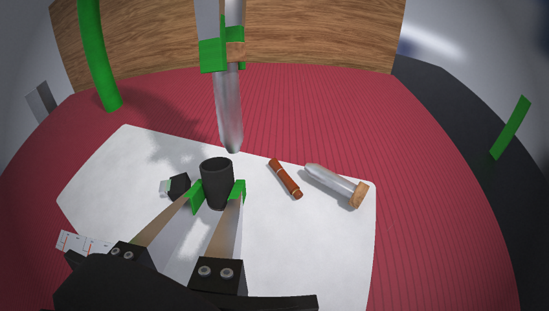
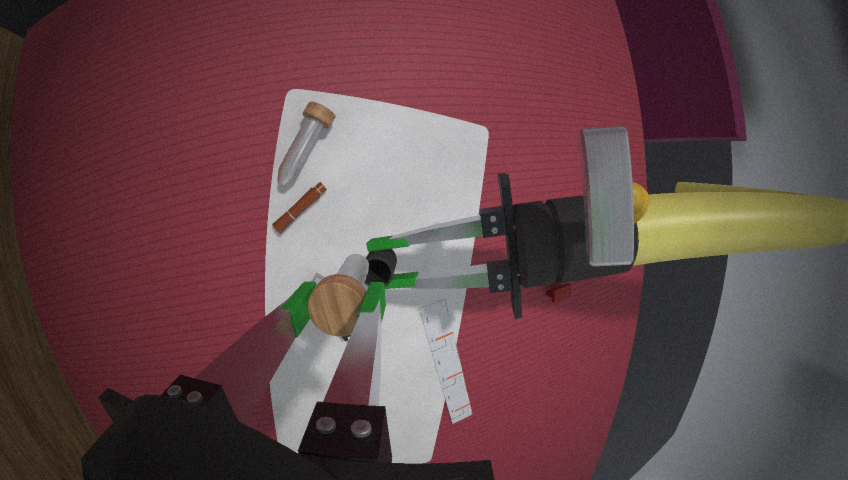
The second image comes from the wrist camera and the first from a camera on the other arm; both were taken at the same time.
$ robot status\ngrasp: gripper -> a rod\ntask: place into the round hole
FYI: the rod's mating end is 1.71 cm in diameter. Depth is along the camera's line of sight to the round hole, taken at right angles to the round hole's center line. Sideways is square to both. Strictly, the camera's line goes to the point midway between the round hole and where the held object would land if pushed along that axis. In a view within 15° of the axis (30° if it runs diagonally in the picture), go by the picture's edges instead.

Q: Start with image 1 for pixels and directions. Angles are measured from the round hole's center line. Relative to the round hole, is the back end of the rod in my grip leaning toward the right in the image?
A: No
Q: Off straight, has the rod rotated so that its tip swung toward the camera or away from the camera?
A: Away from the camera
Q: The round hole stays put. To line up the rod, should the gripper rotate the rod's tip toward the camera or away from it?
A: Rotate the tip 3° toward the camera.
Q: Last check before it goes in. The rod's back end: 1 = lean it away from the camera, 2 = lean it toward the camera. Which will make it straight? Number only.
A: 1
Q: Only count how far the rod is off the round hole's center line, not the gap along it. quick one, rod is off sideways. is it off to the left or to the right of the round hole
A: to the right
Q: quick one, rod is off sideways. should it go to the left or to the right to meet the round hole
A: to the left
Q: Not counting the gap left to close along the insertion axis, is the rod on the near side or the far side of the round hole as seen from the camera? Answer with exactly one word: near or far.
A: far
